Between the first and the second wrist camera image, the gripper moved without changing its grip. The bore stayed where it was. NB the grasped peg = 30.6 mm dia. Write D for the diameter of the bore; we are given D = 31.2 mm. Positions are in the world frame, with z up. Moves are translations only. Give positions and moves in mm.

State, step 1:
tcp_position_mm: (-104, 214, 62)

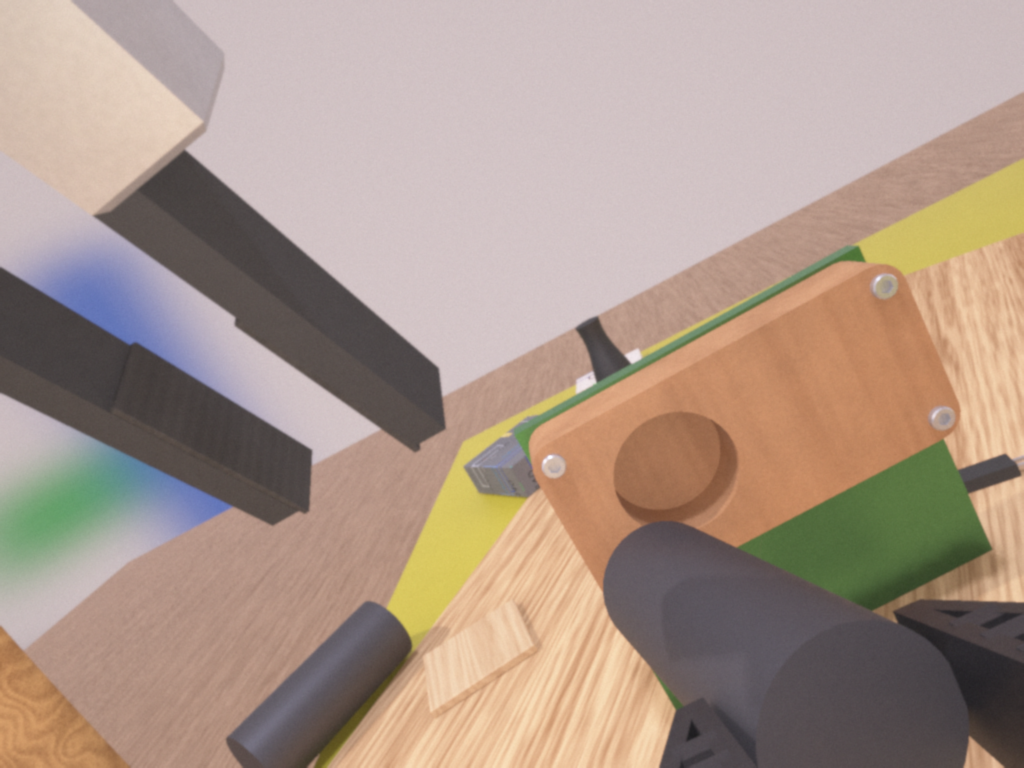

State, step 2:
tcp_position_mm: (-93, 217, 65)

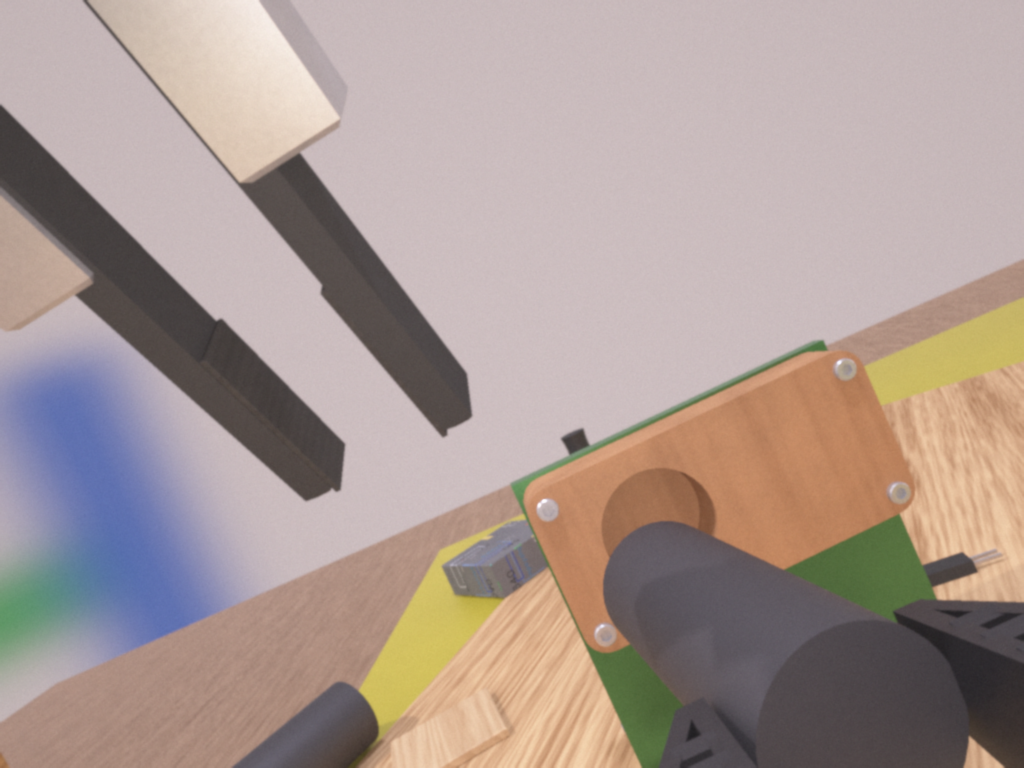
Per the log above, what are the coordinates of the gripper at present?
(-93, 217, 65)
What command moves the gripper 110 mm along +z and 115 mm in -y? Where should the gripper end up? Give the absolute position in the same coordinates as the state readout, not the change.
(-93, 102, 175)
